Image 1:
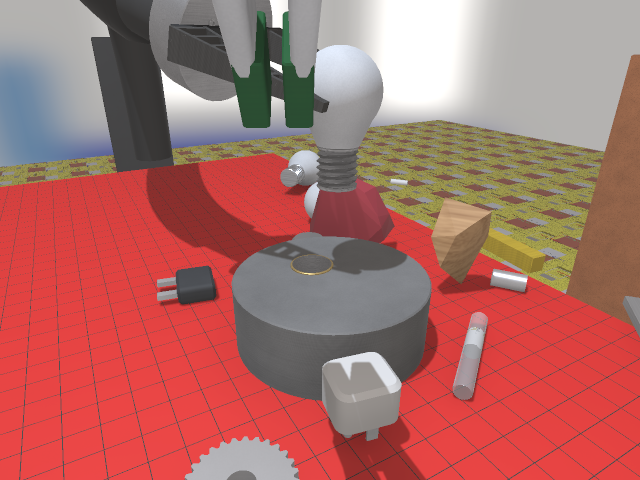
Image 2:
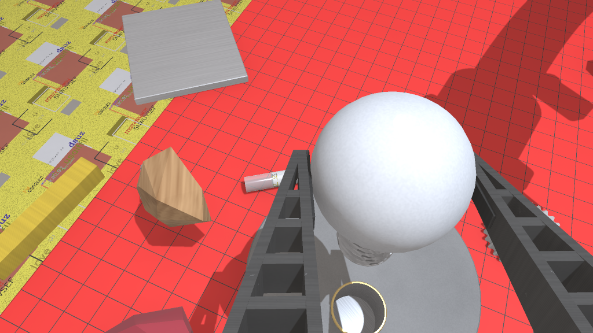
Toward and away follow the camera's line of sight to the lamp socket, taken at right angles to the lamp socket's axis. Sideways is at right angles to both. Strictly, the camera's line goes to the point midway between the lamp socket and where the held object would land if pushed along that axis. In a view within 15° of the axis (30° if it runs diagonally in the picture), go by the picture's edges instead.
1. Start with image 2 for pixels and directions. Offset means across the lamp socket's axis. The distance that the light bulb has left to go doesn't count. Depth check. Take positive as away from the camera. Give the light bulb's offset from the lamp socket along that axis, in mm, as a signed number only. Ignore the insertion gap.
+11.2
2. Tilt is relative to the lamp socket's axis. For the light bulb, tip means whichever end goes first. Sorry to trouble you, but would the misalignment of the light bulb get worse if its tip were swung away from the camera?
Yes
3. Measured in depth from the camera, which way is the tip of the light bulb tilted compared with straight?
Away from the camera
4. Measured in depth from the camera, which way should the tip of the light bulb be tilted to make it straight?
Toward the camera
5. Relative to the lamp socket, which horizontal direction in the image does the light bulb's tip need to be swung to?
Left
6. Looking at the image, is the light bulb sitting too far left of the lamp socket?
Yes
